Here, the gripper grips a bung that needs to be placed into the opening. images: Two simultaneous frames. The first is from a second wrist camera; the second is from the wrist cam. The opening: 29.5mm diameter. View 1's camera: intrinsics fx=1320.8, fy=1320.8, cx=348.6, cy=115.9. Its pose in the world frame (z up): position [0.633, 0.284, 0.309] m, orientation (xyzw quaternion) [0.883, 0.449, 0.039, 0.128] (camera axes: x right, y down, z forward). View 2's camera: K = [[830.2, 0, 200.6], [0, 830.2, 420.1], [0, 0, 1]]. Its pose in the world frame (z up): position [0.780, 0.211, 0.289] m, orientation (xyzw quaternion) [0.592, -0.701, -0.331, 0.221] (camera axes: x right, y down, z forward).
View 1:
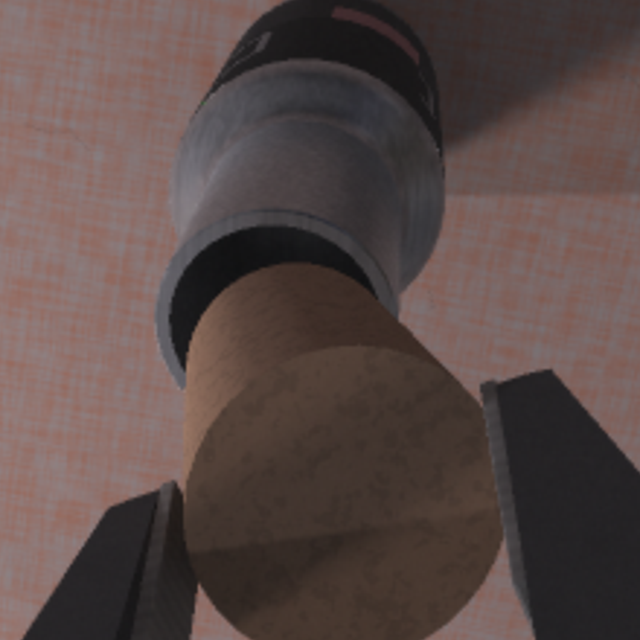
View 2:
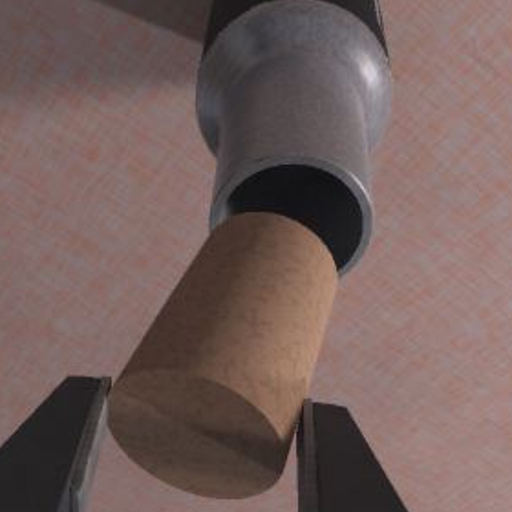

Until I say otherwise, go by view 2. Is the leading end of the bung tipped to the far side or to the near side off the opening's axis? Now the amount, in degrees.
2° to the near side
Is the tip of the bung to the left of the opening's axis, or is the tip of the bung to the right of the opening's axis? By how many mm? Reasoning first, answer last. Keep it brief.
Leading end at [269, 271], opening at [290, 229]
Gap along the axis ≈ 15.4 mm
Pushed straight in, it lands at [271, 226]
Its miss has a component of 19.6 px left
Scale that way ≈ 4.86 px/mm
Offset = 19.6 / 4.86 = 4.0 mm
Answer: 4.0 mm left
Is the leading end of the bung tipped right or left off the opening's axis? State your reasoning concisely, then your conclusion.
Leading end at [269, 271]
30 mm back along its center line: [220, 378]
If it were straight, that would be at [264, 378]
The difference has a component of 44.4 px left
At about 5.87 px/mm, that's 44.4 / 5.87 = 7.6 mm
Its back end leans asin(7.6 / 30) = 15° that way, so its leading end points right
Answer: Right
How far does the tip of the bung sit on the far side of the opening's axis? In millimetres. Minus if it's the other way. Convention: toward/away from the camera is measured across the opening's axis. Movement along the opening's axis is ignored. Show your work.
View 2: leading end at [269, 271], opening at [290, 229]
View 1: leading end at [293, 367], opening at [275, 325]
Let g be the gap along the axis, d the offset away from view 2's camera, and s the offset to the right in view 2
s ≈ -4.0 mm
In view 2 it looks 8.0 mm out along the axis: 0.55 g + 0.83 d + 0.02 s = 8.0
In view 1 it looks 4.5 mm out along the axis: 0.42 g - 0.69 d + 0.59 s = 4.5
Solving: g = 15.5 mm, d = -0.5 mm
Answer: -0.5
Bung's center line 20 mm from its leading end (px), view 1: [314, 420]
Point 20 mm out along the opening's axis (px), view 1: [259, 393]
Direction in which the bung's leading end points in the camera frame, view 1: [-0.16, -0.11, 0.98]
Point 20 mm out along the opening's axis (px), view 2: [289, 288]
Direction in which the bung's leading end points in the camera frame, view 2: [0.33, -0.72, 0.61]
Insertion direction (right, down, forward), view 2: [0.08, -0.73, 0.68]
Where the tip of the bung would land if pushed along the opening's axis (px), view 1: [303, 317]
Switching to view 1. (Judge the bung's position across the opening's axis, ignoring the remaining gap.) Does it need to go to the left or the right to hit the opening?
left
